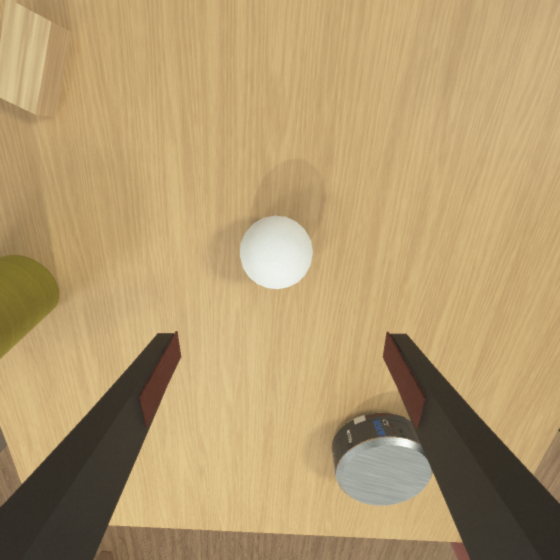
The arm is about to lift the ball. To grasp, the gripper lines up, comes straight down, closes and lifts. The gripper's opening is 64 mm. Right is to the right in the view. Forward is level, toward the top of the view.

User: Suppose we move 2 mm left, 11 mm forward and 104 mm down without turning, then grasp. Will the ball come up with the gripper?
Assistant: No.

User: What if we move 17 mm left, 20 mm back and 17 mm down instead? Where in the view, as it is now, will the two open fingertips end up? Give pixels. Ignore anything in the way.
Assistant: (154, 363) and (319, 363)

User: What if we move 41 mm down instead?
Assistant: (207, 289) and (356, 289)
